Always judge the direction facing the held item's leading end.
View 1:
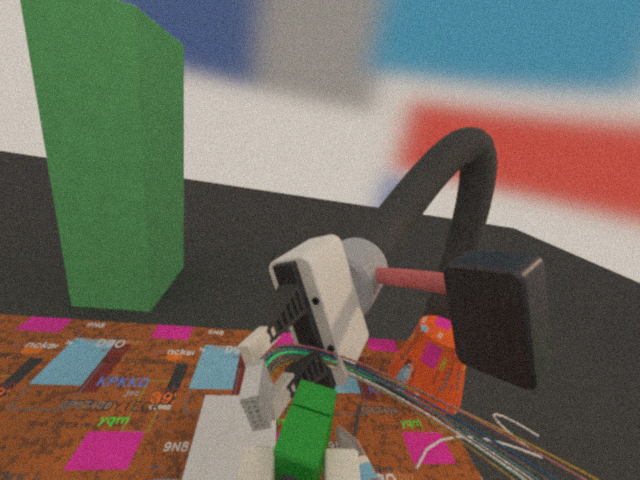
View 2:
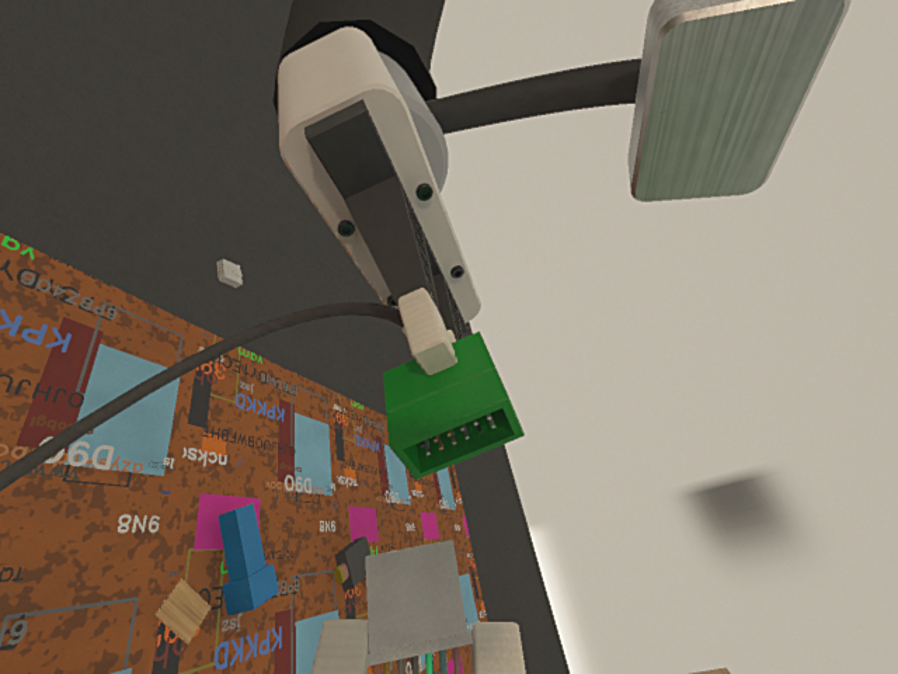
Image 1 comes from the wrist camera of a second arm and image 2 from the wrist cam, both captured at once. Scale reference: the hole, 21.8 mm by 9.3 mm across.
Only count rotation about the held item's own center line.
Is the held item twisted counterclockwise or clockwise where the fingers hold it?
Clockwise

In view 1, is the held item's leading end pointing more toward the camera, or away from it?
Toward
